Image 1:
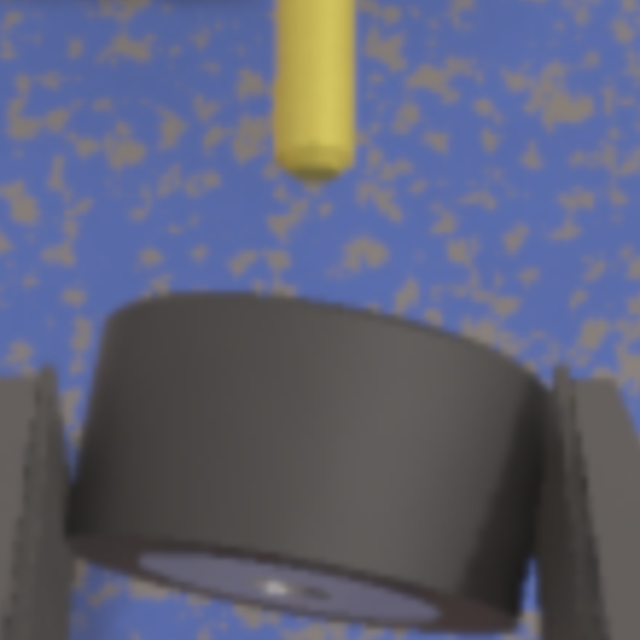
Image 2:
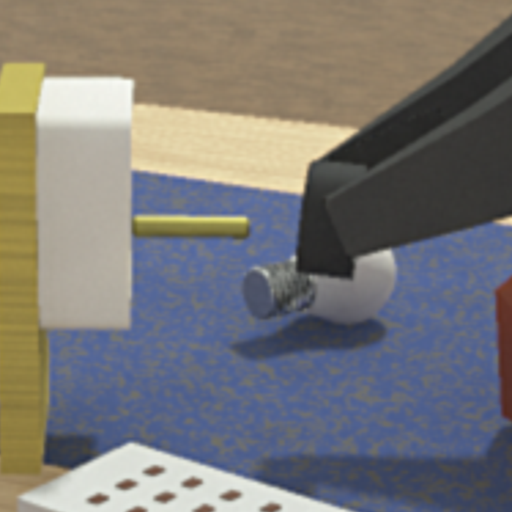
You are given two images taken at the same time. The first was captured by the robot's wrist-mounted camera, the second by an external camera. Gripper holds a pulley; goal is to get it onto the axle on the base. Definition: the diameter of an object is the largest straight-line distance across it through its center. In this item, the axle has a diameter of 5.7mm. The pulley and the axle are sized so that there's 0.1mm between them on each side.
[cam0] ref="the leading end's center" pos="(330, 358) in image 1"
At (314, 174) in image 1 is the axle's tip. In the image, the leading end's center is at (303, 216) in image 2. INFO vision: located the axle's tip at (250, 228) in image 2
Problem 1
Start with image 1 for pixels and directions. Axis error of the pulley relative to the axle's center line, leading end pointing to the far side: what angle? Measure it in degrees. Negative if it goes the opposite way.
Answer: -3
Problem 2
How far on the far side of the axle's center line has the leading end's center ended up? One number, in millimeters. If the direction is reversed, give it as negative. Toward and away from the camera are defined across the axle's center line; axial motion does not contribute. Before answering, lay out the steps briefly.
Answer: Image 1: leading end at (330, 358), axle at (314, 174)
Image 2: leading end at (303, 216), axle at (250, 228)
Let g be the gap along the axis, d the offset away from image 1's camera, and s the offset to the right in image 1
s ≈ 1.1 mm
In image 1 it looks 12.1 mm out along the axis: 0.93 g + 0.37 d = 12.1
In image 2 it looks -3.3 mm across the axis (down is positive): 0.95 d - 0.31 s = -3.3
Solving: g = 14.2 mm, d = -3.1 mm
Answer: -3.1
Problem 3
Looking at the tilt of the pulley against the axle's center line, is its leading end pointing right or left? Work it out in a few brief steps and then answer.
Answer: Leading end at (330, 358)
10 mm back along its center line: (304, 504)
If it were straight, that would be at (330, 504)
The difference has a component of 26.2 px left
At about 15.26 px/mm, that's 26.2 / 15.26 = 1.7 mm
Its back end leans asin(1.7 / 10) = 10° that way, so its leading end points right
Answer: Right
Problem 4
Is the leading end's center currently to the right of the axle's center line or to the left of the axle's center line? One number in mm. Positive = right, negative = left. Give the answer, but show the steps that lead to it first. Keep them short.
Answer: Leading end at (330, 358), axle at (314, 174)
Gap along the axis ≈ 14.3 mm
Pushed straight on, it lands at (330, 157)
Its miss has a component of 15.9 px right
Scale that way ≈ 14.49 px/mm
Offset = 15.9 / 14.49 = 1.1 mm
Answer: 1.1
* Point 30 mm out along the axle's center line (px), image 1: (313, 599)
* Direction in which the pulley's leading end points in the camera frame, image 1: [0.18, -0.97, 0.19]
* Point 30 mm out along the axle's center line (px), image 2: (360, 229)
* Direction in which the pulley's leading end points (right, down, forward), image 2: [-0.99, -0.14, 0.09]
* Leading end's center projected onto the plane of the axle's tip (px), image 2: (250, 215)
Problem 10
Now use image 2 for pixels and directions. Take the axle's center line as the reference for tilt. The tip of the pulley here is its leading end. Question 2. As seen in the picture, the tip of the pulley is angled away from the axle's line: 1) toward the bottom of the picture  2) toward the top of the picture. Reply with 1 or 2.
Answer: 2
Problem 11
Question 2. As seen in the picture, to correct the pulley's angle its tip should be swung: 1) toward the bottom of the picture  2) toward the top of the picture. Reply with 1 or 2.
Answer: 1
